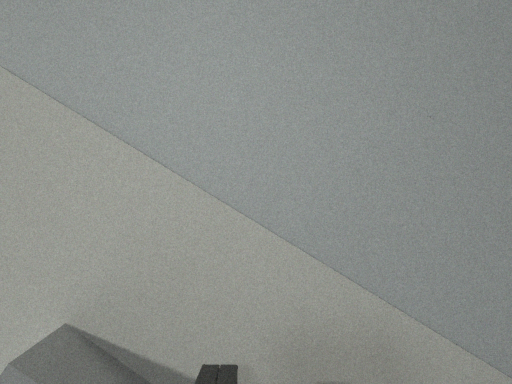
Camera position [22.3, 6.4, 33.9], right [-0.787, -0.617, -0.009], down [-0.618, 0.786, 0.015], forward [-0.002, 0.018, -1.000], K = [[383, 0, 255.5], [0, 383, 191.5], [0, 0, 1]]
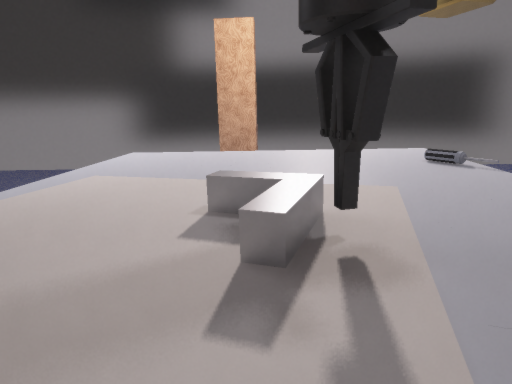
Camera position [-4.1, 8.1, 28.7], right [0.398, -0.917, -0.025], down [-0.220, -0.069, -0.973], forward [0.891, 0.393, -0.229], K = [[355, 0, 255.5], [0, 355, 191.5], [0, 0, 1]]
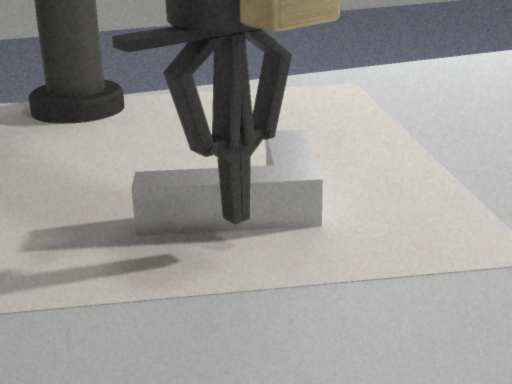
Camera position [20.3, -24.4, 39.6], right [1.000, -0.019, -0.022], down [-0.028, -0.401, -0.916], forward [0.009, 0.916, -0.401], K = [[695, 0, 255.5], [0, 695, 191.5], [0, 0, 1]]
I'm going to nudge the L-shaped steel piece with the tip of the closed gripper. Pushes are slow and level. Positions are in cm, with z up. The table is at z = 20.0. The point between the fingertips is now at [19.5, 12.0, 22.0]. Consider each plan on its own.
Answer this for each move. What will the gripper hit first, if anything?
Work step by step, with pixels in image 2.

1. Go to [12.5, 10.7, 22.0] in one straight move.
Path of the gripper's tip: [345, 207] to [347, 246]
Height above the table: 2.0 cm to 2.0 cm
Nothing is in the way.
Answer: Nothing

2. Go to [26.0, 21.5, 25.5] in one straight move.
Path of the gripper's tip: [345, 207] to [254, 143]
Height above the table: 2.0 cm to 5.5 cm
After 2.2 cm, a finger hits the L-shaped steel piece at [313, 184].
Answer: The L-shaped steel piece

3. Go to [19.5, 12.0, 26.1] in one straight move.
Path of the gripper's tip: [345, 207] to [347, 146]
Height above the table: 2.0 cm to 6.1 cm
Nothing is in the way.
Answer: Nothing

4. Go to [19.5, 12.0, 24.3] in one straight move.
Path of the gripper's tip: [345, 207] to [346, 173]
Height above the table: 2.0 cm to 4.3 cm
Nothing is in the way.
Answer: Nothing
